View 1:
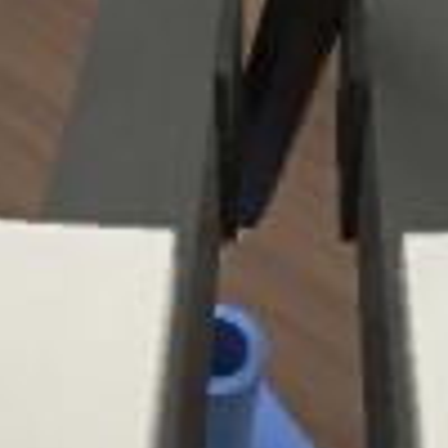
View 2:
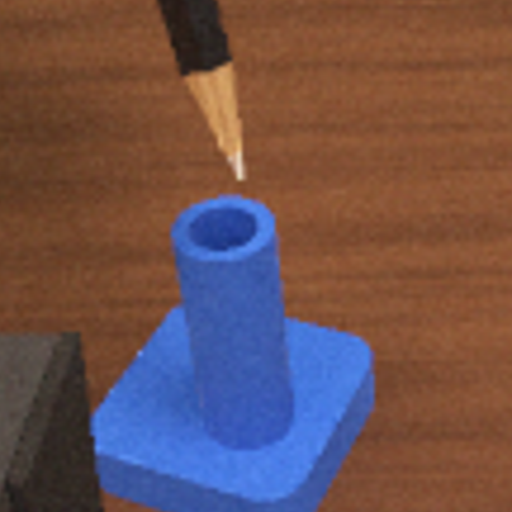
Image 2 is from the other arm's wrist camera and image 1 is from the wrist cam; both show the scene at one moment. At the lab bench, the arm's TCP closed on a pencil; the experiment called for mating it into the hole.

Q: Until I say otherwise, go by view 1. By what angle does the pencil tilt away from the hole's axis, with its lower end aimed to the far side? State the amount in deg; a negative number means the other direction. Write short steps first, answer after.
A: If it were straight, the pencil would be seen about 32° from end-on
It's seen about 23° from end-on
Its upper end leans 32 - 23 = 9° to the near side, so its lower end points to the far side
=> 9

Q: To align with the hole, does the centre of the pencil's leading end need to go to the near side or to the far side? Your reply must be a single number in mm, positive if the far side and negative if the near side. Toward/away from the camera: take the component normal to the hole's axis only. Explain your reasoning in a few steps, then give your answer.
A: View 1: lower end at [221, 255], hole at [214, 347]
View 2: lower end at [241, 179], hole at [223, 228]
Let g be the gap along the axis, d the offset away from view 1's camera, and s the offset to the right in view 1
s ≈ -0.1 mm
In view 1 it looks 13.8 mm out along the axis: 0.45 g + 0.89 d = 13.8
In view 2 it looks 6.5 mm out along the axis: 0.79 g - 0.56 d - 0.24 s = 6.5
Solving: g = 14.1 mm, d = 8.4 mm
=> -8.4

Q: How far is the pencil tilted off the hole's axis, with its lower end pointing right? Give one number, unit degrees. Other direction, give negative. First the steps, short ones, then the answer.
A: Lower end at [221, 255]
50 mm back along its center line: [281, 80]
If it were straight, that would be at [241, 13]
The difference has a component of 44.4 px right
At about 9.33 px/mm, that's 44.4 / 9.33 = 4.8 mm
Its upper end leans asin(4.8 / 50) = 6° that way, so its lower end points left
=> -6
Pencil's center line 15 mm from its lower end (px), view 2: [213, 85]
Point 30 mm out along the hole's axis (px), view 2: [201, 56]
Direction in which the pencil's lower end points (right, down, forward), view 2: [0.20, 0.81, 0.55]
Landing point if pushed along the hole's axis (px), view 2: [250, 256]
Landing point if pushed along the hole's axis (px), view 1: [217, 301]

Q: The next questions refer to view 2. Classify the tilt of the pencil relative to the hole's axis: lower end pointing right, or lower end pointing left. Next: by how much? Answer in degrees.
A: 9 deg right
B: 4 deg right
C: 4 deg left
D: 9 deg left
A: A

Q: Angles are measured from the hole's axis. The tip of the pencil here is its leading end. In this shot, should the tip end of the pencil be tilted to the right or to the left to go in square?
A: It should be tilted to the left.
